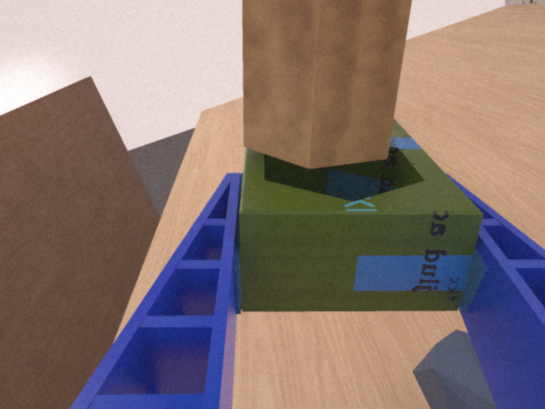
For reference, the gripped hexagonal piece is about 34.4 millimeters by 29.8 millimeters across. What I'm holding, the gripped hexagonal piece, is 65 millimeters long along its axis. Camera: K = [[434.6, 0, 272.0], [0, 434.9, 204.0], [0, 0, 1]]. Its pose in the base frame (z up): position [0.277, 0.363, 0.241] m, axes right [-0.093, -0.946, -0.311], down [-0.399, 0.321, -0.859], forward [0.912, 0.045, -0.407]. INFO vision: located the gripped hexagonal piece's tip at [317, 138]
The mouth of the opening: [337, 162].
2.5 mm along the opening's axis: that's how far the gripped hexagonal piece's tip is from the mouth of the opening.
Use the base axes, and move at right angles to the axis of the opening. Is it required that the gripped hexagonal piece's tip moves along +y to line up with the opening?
no

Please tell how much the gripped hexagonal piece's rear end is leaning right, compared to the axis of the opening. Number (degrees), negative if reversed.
+0.5

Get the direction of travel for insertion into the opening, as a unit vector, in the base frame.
[0.07, 0.32, -0.95]

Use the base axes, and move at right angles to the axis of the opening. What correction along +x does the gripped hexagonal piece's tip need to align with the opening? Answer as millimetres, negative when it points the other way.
-8.1

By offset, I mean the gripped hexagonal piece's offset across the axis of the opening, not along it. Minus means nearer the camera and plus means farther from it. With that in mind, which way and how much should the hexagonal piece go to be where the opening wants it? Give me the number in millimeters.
-7.2 mm

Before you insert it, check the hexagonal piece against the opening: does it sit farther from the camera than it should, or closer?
Farther

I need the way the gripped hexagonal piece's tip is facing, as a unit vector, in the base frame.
[0.08, 0.32, -0.94]

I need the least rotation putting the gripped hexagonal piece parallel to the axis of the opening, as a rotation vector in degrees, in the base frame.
[0, 1, 0]

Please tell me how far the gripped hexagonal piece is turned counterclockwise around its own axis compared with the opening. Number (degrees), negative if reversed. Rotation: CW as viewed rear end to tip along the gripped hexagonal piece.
-11.5

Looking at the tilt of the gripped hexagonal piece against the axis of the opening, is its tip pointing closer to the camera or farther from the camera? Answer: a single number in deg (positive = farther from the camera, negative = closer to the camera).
+0.5

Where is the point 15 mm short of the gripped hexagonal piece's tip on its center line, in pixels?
[322, 70]

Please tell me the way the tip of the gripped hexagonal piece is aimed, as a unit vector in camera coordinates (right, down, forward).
[-0.02, 0.88, 0.47]

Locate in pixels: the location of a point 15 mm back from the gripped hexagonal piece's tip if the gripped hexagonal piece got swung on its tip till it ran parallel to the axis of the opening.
[321, 69]

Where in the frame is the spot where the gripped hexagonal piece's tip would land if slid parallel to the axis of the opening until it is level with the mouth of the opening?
[316, 149]
